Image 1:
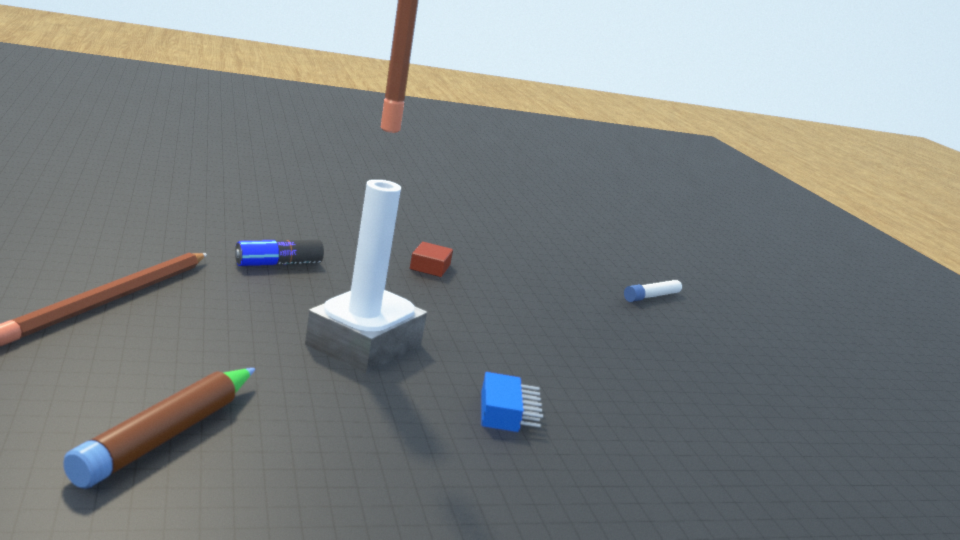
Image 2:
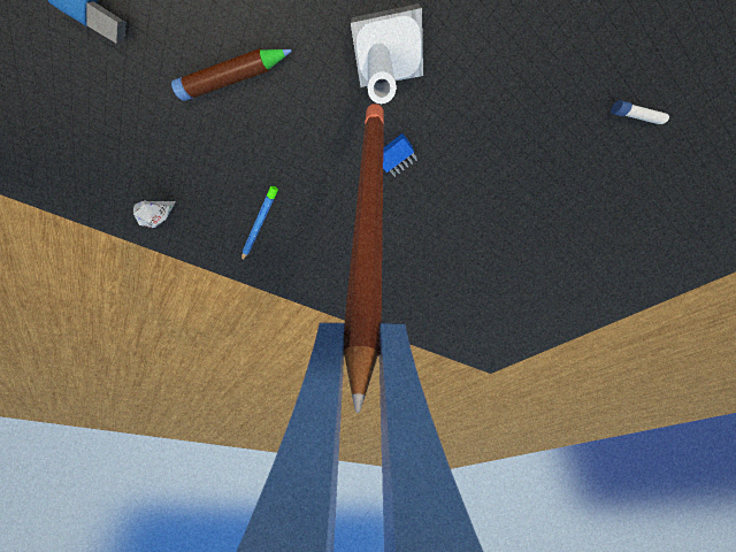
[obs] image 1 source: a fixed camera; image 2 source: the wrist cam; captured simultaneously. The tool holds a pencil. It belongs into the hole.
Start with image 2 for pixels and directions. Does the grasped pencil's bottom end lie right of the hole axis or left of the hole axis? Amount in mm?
left, 4.5 mm
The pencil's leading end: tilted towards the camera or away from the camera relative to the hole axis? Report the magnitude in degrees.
towards, 1 degree
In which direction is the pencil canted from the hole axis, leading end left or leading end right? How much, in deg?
right, 2 degrees
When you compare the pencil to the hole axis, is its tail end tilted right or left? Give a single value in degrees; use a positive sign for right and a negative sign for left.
-2
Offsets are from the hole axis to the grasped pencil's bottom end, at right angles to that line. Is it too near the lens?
No
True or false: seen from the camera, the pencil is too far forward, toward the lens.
False
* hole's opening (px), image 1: (383, 185)
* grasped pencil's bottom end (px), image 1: (390, 130)
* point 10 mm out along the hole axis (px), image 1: (387, 165)
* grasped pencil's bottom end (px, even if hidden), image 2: (374, 112)
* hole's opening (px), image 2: (381, 88)
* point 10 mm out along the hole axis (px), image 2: (382, 94)
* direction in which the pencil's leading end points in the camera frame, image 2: [0.04, -0.76, 0.65]
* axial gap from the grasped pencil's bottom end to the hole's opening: 27.7 mm
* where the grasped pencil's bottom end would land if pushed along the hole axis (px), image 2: (374, 93)
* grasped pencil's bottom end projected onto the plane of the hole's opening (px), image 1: (381, 188)
